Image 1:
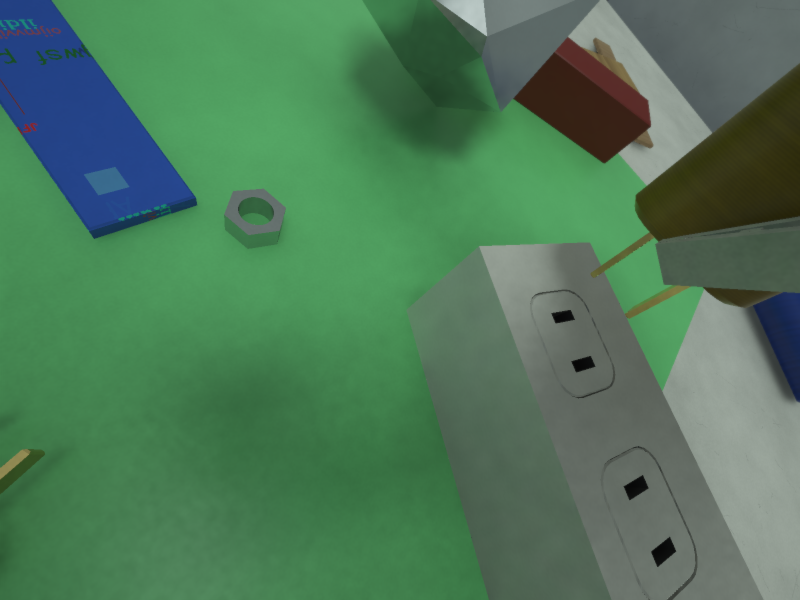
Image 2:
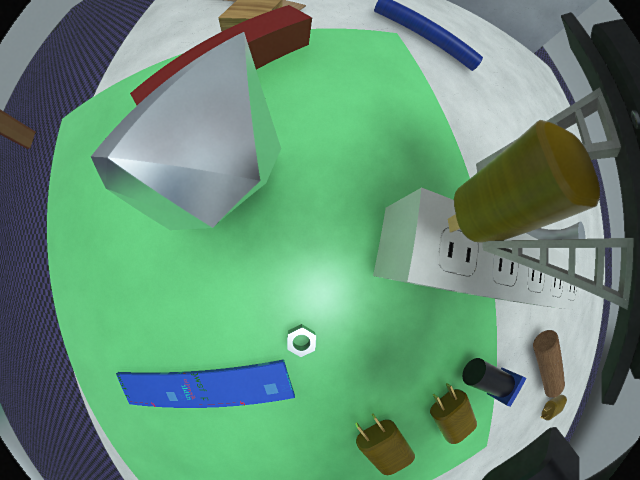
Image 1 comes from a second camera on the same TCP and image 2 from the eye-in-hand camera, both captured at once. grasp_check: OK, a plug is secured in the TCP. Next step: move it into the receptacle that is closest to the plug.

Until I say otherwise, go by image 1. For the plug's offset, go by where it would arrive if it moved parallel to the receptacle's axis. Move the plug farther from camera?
No
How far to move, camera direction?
11.5 mm toward the camera.
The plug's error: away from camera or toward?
Away from the camera.
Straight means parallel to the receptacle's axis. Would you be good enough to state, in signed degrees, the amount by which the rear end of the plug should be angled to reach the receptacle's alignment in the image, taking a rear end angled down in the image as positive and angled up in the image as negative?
+8°
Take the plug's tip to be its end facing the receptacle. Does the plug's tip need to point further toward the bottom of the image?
No
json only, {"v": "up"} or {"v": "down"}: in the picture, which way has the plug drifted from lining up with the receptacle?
{"v": "up"}
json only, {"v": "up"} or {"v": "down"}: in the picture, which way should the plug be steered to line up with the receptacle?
{"v": "down"}
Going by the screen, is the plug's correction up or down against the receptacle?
The correction is down on the screen.
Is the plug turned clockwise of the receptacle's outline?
No.
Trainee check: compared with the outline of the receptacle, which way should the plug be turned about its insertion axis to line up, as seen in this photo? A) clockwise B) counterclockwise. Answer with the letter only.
A
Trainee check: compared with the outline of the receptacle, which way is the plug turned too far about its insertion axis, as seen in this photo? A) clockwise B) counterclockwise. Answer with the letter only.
B
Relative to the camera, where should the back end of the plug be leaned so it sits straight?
Toward the camera
